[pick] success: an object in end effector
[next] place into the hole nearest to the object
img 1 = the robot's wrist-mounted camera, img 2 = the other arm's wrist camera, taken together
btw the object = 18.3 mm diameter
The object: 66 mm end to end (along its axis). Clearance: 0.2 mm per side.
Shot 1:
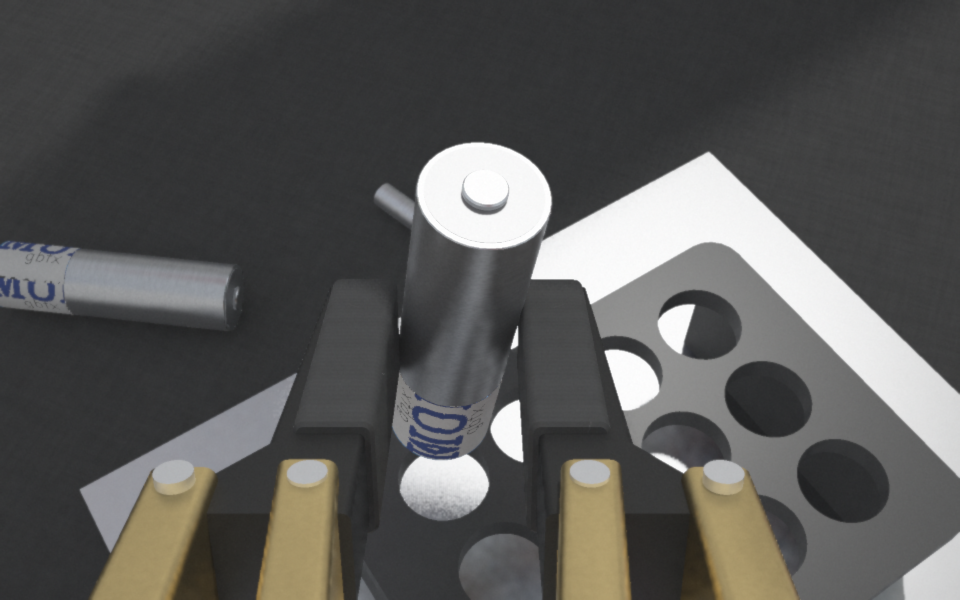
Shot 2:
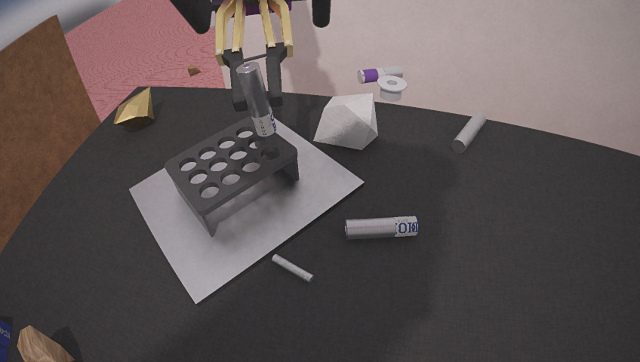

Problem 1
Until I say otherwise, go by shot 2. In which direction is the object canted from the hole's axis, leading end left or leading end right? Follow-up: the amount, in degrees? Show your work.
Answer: Leading end at (266, 130)
50 mm back along its center line: (252, 82)
If it were straight, that would be at (259, 81)
The difference has a component of 7.5 px left
At about 1.25 px/mm, that's 7.5 / 1.25 = 6.0 mm
Its upper end leans asin(6.0 / 50) = 7° that way, so its leading end points right
Answer: 7° right
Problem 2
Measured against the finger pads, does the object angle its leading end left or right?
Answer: right
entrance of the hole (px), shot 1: (443, 477)
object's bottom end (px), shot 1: (439, 416)
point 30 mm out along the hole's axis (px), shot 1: (439, 408)
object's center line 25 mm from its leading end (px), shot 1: (453, 346)
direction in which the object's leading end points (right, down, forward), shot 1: [-0.12, 0.55, 0.83]
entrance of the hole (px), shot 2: (270, 153)
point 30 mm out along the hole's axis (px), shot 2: (266, 127)
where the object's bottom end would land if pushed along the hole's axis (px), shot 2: (270, 152)
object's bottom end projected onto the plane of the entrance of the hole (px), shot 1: (443, 477)
